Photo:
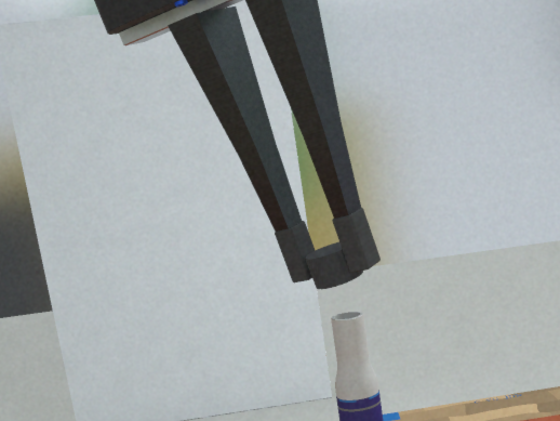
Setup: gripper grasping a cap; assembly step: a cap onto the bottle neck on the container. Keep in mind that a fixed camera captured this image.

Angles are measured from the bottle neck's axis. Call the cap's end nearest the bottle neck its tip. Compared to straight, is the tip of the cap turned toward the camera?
No
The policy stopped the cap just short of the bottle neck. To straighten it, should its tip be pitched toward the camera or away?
Its tip should be pitched toward the camera.
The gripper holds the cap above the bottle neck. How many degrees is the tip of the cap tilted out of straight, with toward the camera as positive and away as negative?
-2.4°
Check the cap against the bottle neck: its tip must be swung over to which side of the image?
Left
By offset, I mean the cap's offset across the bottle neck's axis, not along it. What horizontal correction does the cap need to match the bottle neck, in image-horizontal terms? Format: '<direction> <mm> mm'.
right 1.0 mm
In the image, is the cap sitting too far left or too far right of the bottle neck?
Left
